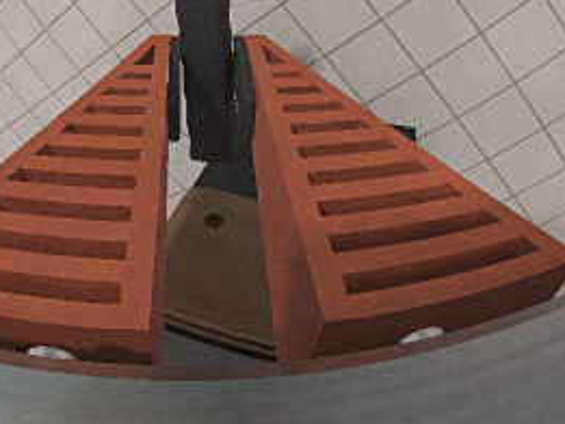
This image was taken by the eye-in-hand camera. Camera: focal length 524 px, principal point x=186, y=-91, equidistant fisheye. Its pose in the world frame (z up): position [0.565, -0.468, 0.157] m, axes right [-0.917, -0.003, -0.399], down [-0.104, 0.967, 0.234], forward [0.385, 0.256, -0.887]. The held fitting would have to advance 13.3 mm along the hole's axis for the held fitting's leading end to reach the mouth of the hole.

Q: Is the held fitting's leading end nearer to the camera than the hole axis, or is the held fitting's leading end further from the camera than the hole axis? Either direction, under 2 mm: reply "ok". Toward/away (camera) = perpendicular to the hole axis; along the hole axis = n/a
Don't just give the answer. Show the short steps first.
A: Tip at x=216, y=165, hole at x=214, y=221
Gap along the axis ≈ 13.3 mm
Pushed straight in, it lands at x=214, y=199
Its miss has a component of 21.3 px further from the camera
Scale that way ≈ 2.67 px/mm
Offset = 21.3 / 2.67 = 8.0 mm
=> further
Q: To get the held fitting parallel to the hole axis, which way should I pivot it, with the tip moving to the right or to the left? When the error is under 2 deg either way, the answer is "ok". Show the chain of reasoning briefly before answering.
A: Tip at x=216, y=165
30 mm back along its center line: x=207, y=61
If it were straight, that would be at x=220, y=68
The difference has a component of 12.8 px to the left
At about 4.36 px/mm, that's 12.8 / 4.36 = 2.9 mm
Its rear end leans asin(2.9 / 30) = 6° that way, so its tip points to the right
=> left
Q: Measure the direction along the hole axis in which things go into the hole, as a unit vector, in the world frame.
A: [0.00, 1.00, 0.00]
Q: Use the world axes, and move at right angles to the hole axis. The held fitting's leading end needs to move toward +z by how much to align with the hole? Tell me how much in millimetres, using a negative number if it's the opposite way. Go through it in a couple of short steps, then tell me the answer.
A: Move to the right ≈ 0.3 mm, along [-0.95, 0.00, -0.33]
Move further from the camera ≈ -8.0 mm, along [0.33, 0.00, -0.95]
z: 0.3 × -0.33 + -8.0 × -0.95 = 7.5 mm
=> 7.5
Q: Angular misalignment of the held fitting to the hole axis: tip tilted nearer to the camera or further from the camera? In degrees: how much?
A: nearer, 7 deg
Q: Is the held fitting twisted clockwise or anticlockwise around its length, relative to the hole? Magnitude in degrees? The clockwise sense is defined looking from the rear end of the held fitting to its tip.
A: Unclear from this view: probably between 0 deg and 38 deg anticlockwise. I'd look again from closer, or from another side.
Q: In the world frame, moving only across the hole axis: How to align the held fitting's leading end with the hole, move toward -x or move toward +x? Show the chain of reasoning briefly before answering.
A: Move to the right ≈ 0.3 mm, along [-0.95, 0.00, -0.33]
Move further from the camera ≈ -8.0 mm, along [0.33, 0.00, -0.95]
x: 0.3 × -0.95 + -8.0 × 0.33 = -2.9 mm
=> -x
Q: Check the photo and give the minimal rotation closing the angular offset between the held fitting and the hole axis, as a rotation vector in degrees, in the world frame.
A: [-5, 0, -8]
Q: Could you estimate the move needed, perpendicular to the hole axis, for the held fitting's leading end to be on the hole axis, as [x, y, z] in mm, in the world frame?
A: [-2.8, 0.0, 7.5]
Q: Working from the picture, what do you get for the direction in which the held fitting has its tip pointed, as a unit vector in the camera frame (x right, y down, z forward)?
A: [0.09, 0.99, 0.12]
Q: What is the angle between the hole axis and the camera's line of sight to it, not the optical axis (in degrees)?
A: 41 deg
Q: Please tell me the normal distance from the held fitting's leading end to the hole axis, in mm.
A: 8.0 mm
